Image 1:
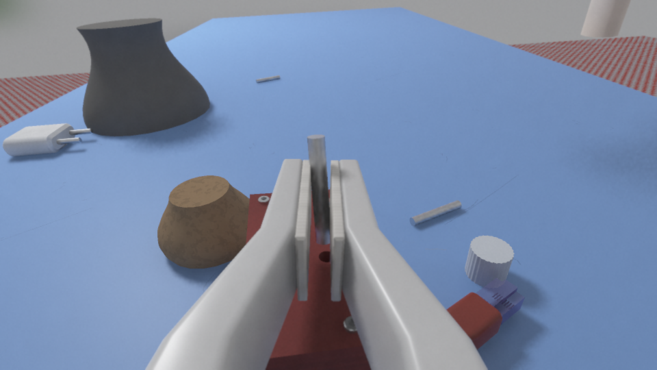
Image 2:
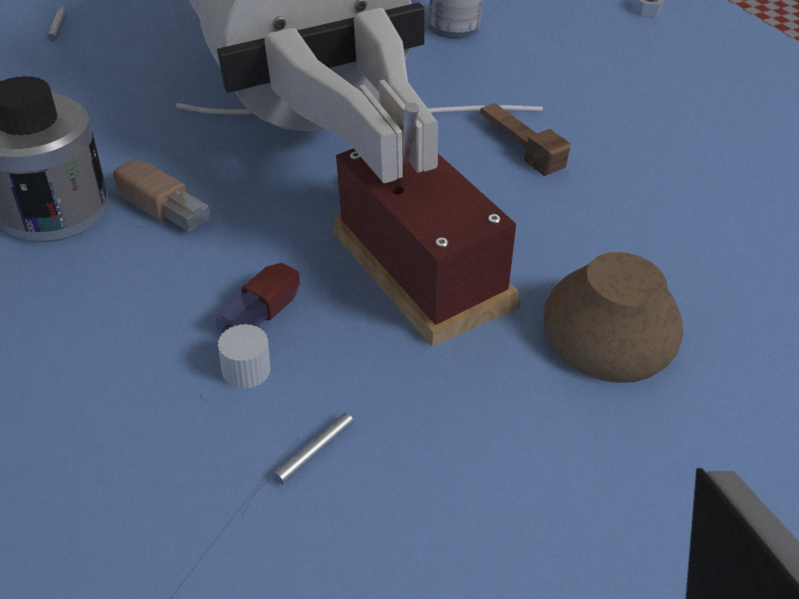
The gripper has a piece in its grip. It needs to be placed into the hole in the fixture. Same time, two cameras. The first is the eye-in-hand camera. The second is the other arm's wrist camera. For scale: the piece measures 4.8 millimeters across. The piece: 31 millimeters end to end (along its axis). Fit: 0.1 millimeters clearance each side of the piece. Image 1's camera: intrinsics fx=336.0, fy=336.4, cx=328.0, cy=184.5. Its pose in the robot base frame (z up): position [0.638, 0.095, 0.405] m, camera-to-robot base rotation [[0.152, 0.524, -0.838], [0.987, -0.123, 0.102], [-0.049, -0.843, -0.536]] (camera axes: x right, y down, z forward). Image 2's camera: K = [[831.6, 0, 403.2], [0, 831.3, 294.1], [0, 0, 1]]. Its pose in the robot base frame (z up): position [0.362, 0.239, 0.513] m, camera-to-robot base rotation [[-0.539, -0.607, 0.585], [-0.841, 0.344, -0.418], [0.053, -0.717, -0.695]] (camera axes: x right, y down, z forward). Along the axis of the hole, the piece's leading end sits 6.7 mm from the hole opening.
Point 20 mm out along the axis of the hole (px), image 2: [396, 144]
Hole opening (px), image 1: [326, 256]
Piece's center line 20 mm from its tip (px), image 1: [319, 177]
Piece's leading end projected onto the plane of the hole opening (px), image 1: [323, 257]
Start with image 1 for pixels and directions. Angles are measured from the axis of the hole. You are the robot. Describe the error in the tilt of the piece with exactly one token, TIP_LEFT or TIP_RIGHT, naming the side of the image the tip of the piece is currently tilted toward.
TIP_RIGHT
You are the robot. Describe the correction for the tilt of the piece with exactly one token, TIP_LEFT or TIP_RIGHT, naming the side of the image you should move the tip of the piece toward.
TIP_LEFT
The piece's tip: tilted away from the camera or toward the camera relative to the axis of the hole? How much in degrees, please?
11° toward
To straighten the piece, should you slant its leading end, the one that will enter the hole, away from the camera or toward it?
away
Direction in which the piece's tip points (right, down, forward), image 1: [0.06, 0.93, 0.36]
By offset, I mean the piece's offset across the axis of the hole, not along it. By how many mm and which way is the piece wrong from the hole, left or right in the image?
0.9 mm left
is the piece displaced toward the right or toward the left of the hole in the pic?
toward the left
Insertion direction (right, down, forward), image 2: [0.01, 0.69, 0.72]
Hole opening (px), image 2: [396, 190]
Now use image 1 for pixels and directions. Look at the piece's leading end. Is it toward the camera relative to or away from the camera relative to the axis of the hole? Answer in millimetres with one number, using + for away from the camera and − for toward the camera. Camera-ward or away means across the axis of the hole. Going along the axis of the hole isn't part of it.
-0.4
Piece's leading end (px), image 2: [398, 174]
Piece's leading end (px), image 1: [323, 240]
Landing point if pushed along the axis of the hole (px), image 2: [398, 188]
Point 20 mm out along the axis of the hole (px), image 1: [328, 203]
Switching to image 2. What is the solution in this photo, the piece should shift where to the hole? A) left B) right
A
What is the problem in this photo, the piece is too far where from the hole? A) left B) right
B
